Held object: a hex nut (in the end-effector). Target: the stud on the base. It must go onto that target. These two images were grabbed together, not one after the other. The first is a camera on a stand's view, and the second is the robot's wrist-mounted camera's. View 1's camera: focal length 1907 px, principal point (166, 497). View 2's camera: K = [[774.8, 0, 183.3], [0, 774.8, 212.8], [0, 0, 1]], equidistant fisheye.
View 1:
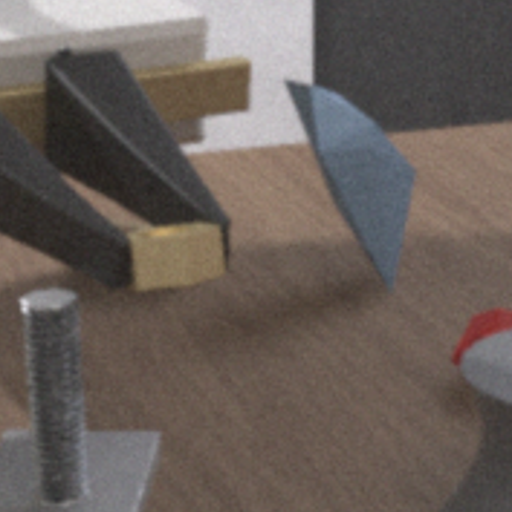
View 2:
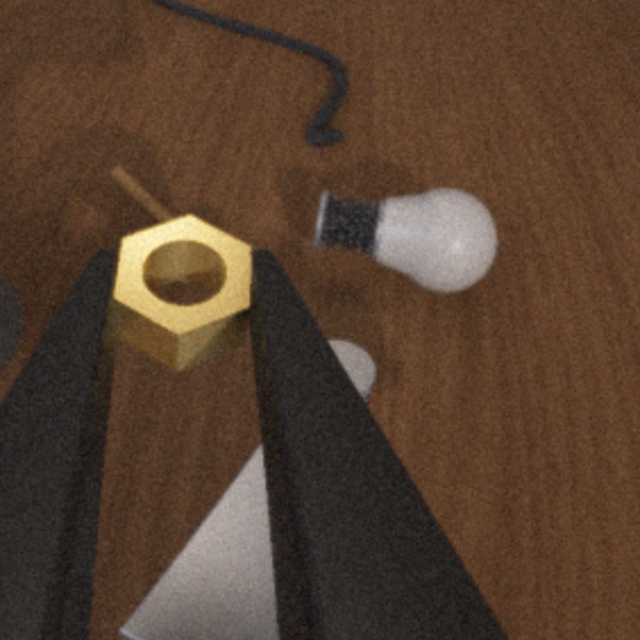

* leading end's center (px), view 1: (172, 281)
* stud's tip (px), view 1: (49, 297)
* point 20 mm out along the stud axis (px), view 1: (44, 203)
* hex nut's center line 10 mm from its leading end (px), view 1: (166, 232)
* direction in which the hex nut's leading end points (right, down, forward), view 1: [0.12, 0.96, 0.24]
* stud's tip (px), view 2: (338, 365)
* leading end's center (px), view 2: (183, 312)
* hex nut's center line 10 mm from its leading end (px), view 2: (184, 272)
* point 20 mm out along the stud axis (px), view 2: (358, 263)
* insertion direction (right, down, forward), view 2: [0.00, 0.81, 0.58]
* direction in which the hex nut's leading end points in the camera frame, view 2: [-0.01, 0.68, 0.73]
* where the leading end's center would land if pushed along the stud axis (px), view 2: (183, 322)
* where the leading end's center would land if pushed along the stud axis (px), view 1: (172, 291)
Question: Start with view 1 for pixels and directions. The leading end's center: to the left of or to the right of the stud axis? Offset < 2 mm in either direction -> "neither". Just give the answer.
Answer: right
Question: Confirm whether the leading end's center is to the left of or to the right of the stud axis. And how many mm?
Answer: 25 mm right
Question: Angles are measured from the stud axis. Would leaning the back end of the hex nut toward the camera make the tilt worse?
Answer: No
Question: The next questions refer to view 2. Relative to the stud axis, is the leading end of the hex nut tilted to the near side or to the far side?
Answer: far side
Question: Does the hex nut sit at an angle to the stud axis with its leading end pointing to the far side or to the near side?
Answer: far side
